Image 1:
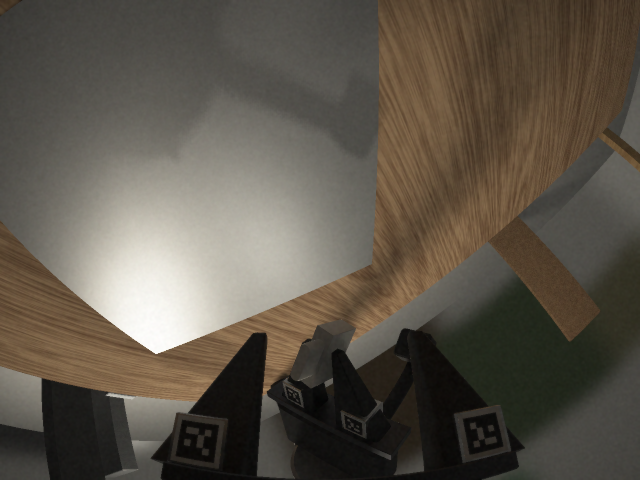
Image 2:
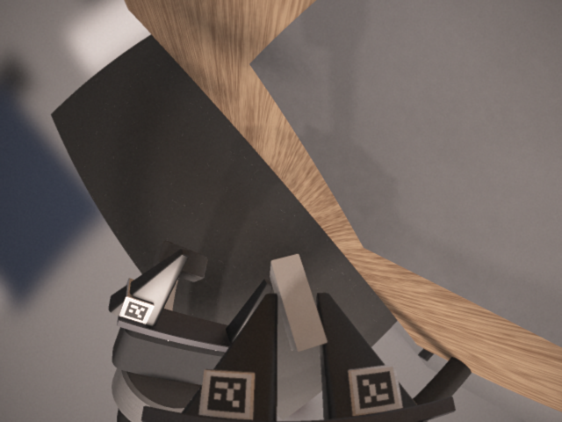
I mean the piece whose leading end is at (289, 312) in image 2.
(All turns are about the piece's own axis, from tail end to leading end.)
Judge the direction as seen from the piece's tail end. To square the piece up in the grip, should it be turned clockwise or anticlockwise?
Clockwise
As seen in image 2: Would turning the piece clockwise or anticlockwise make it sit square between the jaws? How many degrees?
Clockwise, 16 deg
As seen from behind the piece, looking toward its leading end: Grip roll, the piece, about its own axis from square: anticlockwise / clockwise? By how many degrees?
Anticlockwise, 16 deg
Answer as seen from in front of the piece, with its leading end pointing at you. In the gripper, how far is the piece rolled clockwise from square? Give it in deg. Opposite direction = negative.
16
